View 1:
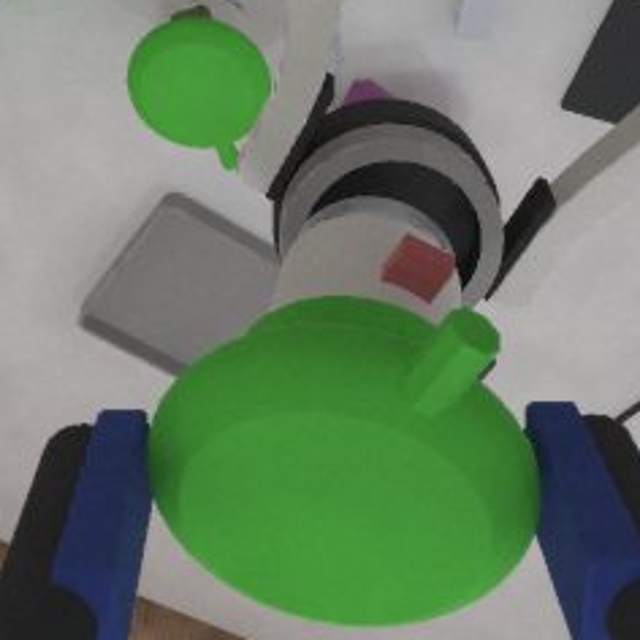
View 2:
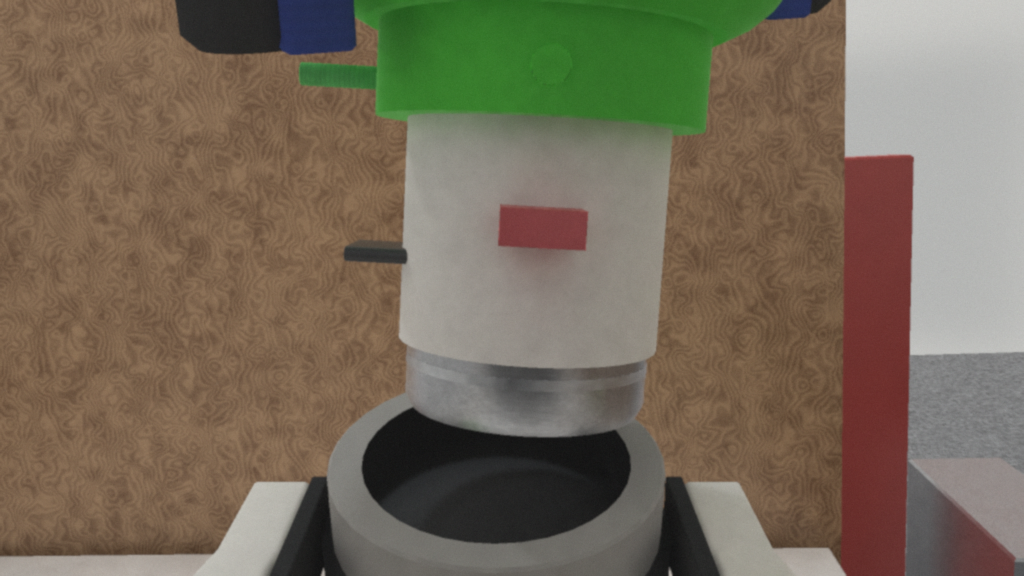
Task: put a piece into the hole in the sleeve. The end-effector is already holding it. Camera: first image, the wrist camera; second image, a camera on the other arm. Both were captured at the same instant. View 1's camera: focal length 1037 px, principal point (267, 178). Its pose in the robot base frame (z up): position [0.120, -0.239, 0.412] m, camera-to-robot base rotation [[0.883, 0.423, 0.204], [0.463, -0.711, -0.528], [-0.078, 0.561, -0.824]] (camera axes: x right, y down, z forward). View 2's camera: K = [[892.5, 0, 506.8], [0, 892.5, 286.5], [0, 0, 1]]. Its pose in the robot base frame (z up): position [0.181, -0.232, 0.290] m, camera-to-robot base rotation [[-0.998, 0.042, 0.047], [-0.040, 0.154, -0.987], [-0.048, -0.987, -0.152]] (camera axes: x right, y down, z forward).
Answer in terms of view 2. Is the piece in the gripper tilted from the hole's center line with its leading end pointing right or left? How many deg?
left, 3°
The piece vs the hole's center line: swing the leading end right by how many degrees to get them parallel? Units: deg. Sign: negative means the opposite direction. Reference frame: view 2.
3
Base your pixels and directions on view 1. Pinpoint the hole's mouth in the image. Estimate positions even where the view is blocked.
(391, 245)
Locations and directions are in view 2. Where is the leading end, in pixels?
(523, 403)
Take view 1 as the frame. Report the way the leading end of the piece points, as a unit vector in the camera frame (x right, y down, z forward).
[0.18, -0.54, 0.82]
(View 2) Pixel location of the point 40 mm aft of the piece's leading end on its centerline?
(541, 92)
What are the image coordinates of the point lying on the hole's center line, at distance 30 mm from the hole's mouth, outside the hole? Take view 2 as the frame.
(495, 242)
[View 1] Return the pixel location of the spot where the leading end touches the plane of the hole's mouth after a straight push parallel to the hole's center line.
(370, 246)
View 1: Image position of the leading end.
(373, 260)
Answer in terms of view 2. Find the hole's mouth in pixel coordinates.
(496, 456)
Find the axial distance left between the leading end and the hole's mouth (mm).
6.8 mm
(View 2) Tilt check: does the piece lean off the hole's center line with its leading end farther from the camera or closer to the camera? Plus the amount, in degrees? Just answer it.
closer, 16°
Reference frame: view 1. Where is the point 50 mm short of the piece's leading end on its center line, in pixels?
(341, 460)
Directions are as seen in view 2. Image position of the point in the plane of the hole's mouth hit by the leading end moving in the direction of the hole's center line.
(523, 447)
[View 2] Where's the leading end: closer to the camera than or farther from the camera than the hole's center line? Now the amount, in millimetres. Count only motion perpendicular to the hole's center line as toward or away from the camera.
farther, 2.0 mm
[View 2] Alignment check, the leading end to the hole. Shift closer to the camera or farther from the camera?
closer
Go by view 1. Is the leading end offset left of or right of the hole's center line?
left
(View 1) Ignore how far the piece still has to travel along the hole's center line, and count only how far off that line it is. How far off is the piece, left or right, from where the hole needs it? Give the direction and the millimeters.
4.0 mm left
